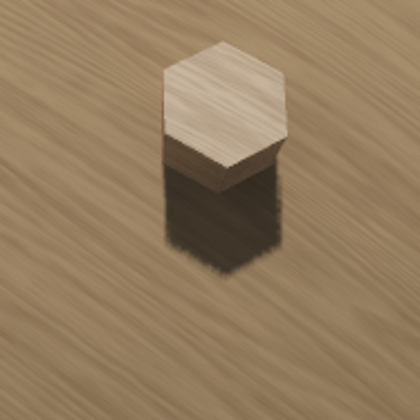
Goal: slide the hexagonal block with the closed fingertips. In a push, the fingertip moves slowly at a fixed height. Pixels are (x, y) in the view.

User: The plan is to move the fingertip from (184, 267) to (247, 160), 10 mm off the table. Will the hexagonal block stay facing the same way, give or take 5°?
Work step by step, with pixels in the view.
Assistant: In the view, it goes mostly up.
The center of mass is at (220, 119). Projected to the push's height, it's at (219, 123).
The push's line passes right of the center of mass.
Pushing up, right of the center of mass, turns it counterclockwise.
Answer: No
